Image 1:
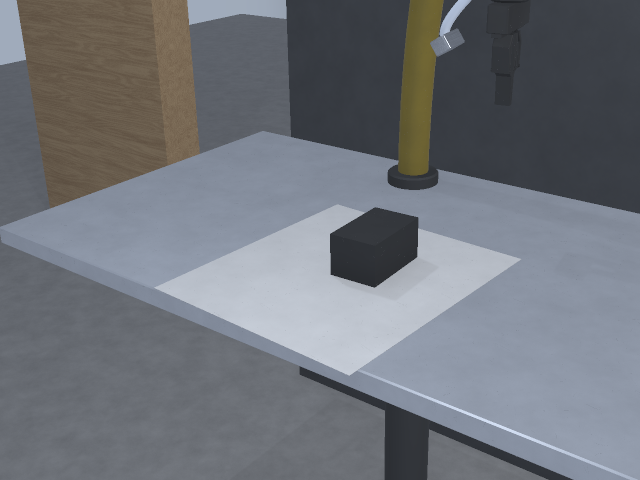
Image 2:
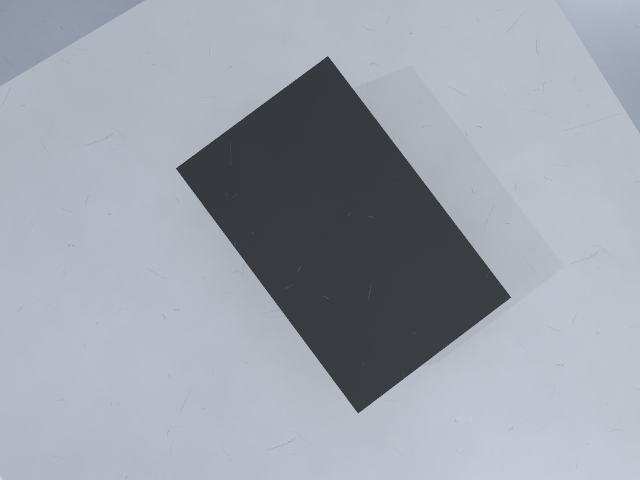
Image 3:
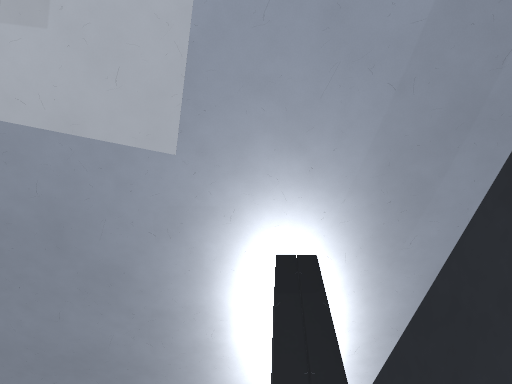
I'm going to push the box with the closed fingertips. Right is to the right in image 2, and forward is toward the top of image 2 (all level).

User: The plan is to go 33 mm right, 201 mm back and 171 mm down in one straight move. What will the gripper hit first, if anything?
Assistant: The box
